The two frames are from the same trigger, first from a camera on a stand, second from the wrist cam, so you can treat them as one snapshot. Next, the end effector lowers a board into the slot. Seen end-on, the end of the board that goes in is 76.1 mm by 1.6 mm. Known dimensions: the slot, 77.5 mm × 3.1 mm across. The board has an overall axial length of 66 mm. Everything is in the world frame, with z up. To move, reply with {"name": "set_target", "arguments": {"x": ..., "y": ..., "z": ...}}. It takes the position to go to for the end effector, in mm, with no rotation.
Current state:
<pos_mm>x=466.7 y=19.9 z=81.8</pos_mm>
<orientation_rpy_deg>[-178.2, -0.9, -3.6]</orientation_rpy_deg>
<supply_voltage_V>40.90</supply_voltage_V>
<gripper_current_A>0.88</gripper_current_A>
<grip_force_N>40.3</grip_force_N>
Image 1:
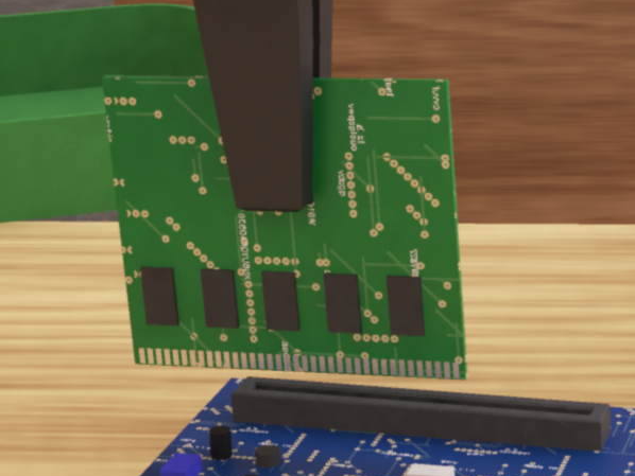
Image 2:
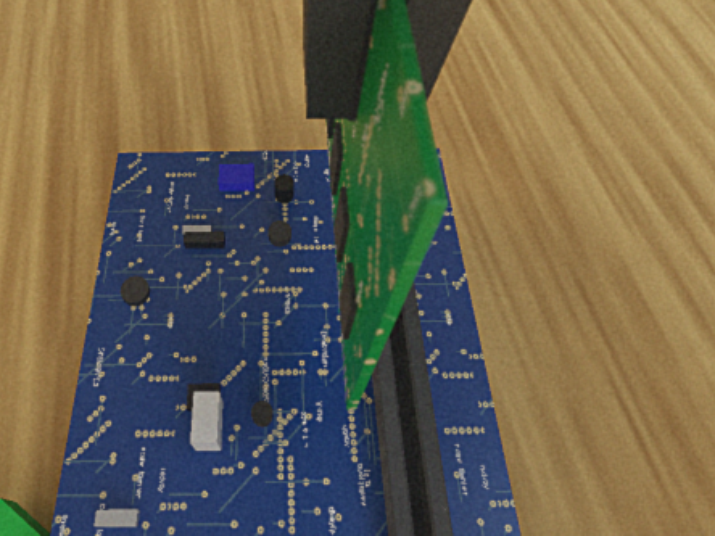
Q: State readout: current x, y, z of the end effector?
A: x=466.7 y=19.9 z=81.8
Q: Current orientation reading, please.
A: [-178.2, -0.9, -3.6]
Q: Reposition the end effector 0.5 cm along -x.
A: {"name": "set_target", "arguments": {"x": 461.7, "y": 19.9, "z": 81.8}}
